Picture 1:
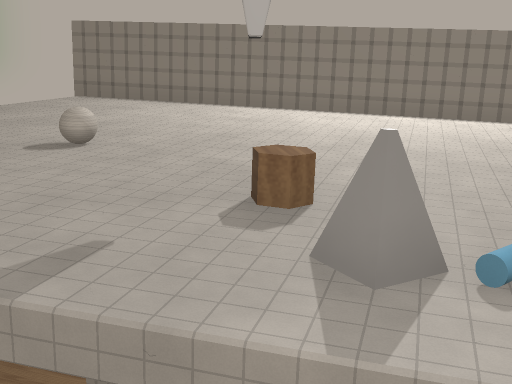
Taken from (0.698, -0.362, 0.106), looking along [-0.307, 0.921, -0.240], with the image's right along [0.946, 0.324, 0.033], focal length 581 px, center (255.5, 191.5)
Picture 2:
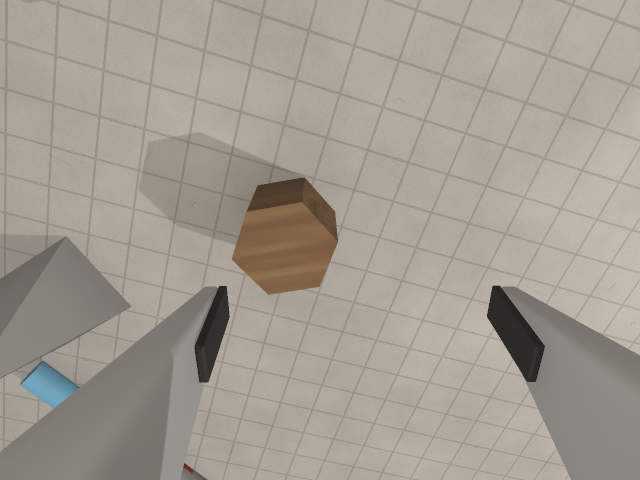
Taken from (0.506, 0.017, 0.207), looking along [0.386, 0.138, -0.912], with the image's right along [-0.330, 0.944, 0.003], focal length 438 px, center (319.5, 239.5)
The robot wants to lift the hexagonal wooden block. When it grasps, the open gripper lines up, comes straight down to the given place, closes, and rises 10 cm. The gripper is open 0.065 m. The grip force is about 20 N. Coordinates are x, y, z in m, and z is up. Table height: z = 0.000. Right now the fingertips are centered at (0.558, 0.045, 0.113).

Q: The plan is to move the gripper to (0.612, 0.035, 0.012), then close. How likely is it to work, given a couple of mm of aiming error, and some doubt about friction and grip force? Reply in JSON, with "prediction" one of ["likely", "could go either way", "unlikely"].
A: {"prediction": "could go either way"}
